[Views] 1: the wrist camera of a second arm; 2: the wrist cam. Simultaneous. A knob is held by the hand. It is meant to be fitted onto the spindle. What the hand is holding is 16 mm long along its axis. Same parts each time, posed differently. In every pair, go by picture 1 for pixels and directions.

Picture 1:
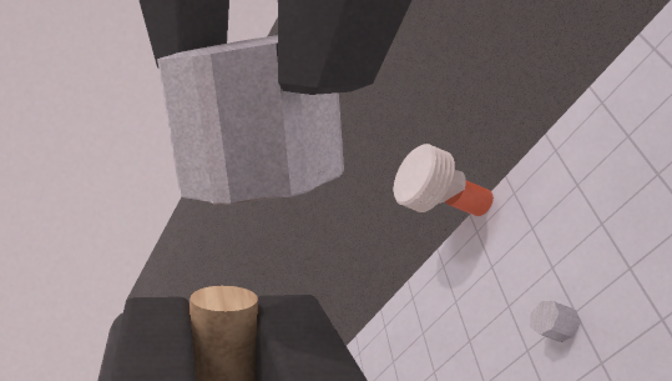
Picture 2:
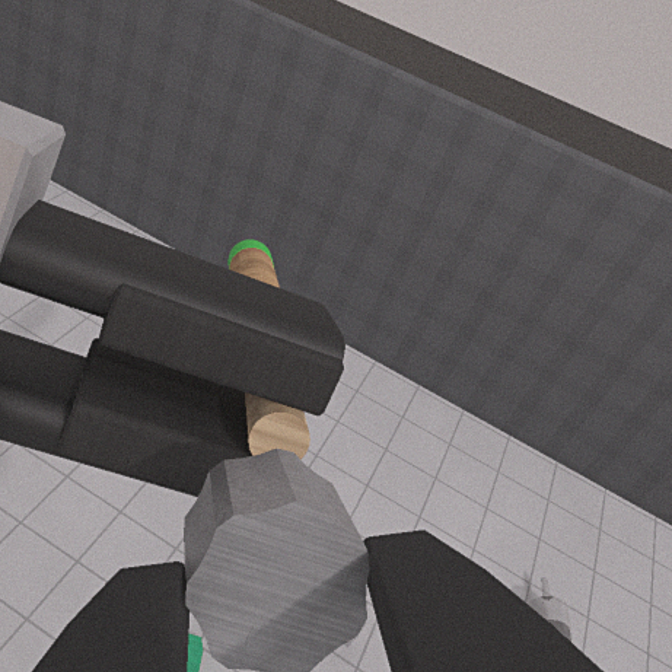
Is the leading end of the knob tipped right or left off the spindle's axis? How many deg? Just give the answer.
right, 8°
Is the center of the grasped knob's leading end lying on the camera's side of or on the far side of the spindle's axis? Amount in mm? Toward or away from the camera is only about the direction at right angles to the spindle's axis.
camera's side, 1.3 mm
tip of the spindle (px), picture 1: (223, 297)
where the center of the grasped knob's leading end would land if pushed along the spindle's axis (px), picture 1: (256, 302)
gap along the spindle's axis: 15.9 mm

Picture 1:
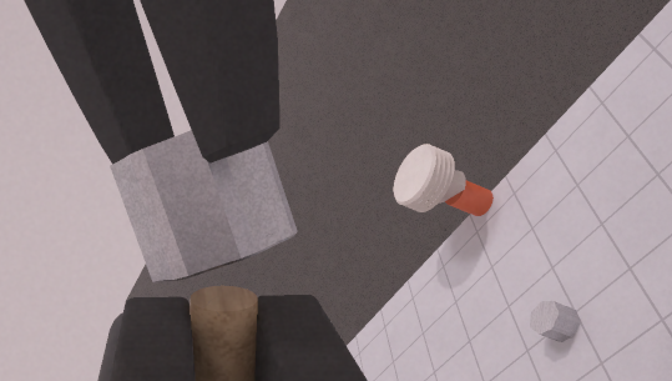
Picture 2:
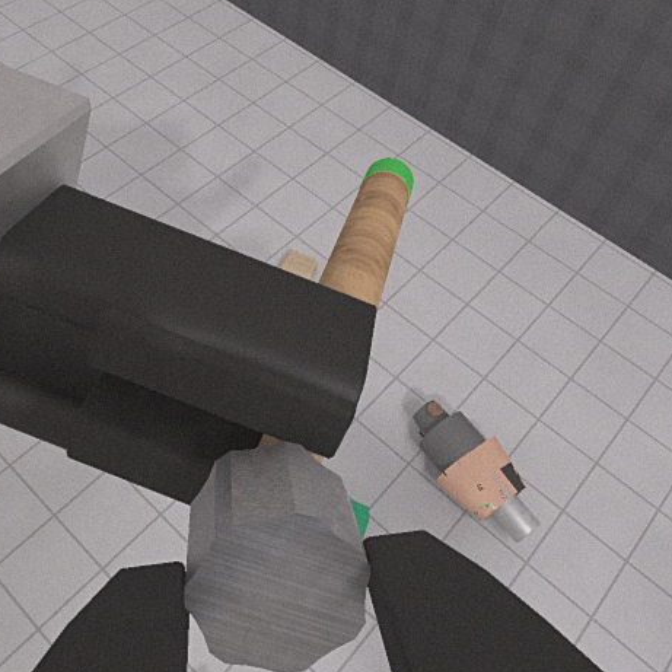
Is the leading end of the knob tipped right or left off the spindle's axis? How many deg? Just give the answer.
right, 20°
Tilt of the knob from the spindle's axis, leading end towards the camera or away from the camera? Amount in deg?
towards, 12°
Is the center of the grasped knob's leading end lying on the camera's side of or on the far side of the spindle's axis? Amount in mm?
0.0 mm
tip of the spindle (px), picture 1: (223, 297)
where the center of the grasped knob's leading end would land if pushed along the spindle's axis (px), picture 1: (224, 297)
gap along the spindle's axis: 5.7 mm

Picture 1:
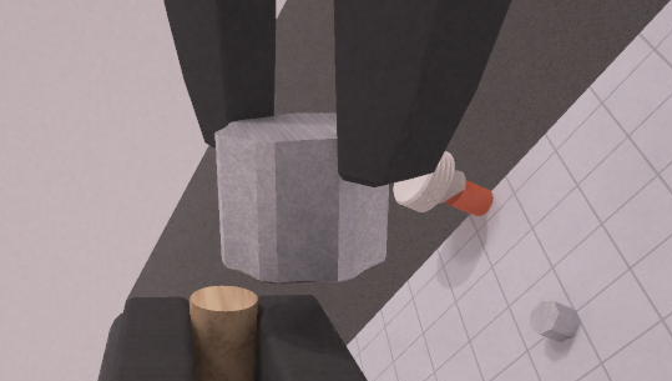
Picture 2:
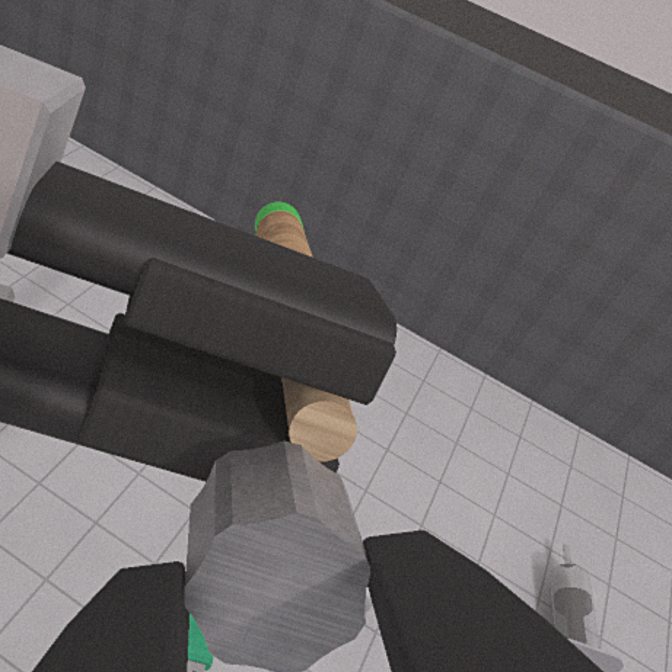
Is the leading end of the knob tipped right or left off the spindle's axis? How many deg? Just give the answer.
right, 3°
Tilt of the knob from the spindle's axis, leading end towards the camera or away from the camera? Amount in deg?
away, 1°
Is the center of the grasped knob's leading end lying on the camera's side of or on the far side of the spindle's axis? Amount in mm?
camera's side, 2.7 mm
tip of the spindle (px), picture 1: (223, 297)
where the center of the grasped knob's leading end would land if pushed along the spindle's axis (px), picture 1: (299, 308)
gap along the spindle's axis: 7.0 mm

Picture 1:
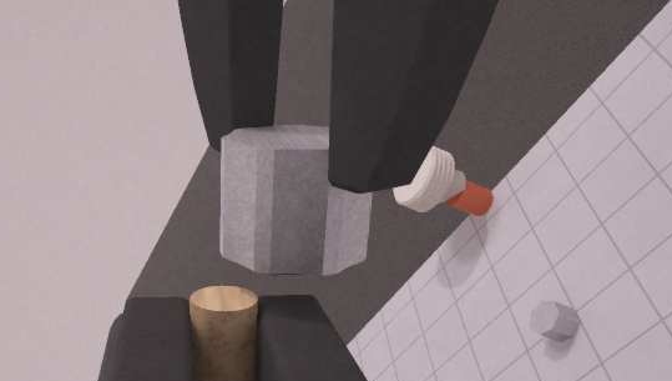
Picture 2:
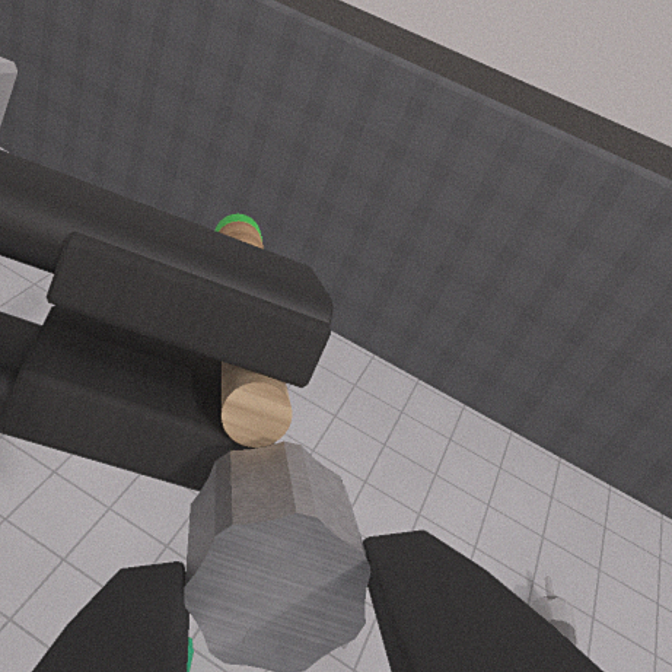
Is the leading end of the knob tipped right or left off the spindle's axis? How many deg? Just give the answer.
0°
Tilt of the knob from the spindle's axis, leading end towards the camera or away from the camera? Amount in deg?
0°
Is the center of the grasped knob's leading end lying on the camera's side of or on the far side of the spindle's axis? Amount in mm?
far side, 6.7 mm
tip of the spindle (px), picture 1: (223, 297)
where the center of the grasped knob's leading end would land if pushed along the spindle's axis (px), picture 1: (290, 281)
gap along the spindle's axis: 4.3 mm
